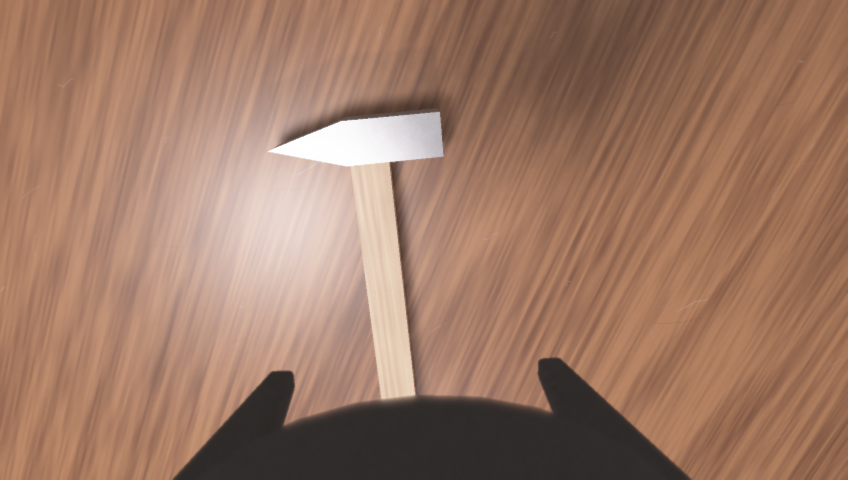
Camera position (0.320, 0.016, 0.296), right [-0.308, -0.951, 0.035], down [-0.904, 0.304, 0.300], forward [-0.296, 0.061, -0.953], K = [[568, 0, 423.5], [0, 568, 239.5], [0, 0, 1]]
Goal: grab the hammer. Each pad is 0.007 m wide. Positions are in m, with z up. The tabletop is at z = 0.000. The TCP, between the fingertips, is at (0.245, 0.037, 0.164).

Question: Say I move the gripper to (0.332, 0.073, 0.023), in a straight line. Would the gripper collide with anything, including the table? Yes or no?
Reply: No

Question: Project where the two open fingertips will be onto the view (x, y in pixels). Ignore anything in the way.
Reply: (205, 78) and (346, 72)

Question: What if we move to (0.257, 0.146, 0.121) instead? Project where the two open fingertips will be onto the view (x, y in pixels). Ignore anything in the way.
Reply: (5, 375) and (195, 366)
